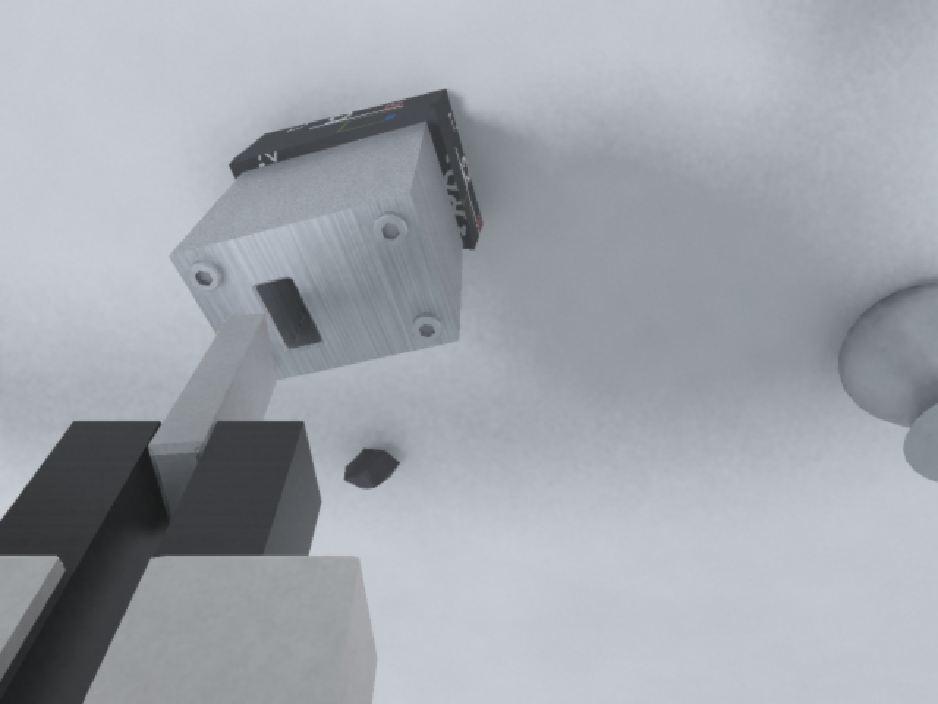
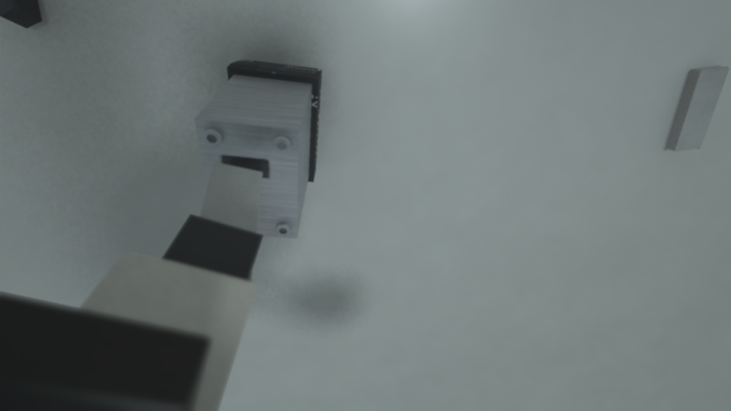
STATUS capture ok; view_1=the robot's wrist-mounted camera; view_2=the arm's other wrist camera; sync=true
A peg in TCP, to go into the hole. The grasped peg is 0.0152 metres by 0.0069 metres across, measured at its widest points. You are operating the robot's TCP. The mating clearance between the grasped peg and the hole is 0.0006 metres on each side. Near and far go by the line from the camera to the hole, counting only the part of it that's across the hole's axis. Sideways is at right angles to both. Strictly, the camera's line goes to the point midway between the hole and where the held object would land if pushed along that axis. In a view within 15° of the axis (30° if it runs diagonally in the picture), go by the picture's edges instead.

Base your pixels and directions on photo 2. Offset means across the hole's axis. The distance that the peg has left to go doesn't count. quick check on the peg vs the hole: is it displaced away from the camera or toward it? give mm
toward the camera, 4 mm
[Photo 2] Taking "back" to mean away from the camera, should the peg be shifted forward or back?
back
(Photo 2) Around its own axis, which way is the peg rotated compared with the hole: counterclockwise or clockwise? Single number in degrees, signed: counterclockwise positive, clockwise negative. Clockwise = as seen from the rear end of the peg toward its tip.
-15
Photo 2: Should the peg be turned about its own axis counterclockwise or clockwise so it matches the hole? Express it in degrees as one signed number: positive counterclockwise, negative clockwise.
15
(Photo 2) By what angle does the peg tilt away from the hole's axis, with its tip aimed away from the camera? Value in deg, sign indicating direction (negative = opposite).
-5
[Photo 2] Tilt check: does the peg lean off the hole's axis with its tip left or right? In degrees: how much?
10° left
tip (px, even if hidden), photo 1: [253, 348]
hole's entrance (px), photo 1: [288, 316]
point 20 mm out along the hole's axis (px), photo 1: [262, 374]
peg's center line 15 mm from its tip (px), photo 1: [236, 385]
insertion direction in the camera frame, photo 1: [0.01, -0.58, 0.81]
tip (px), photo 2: [237, 172]
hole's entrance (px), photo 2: [245, 168]
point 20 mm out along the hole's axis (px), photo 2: [229, 200]
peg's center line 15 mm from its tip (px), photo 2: [231, 205]
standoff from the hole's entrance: 10 mm
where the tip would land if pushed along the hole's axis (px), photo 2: [245, 157]
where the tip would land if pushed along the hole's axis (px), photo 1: [268, 319]
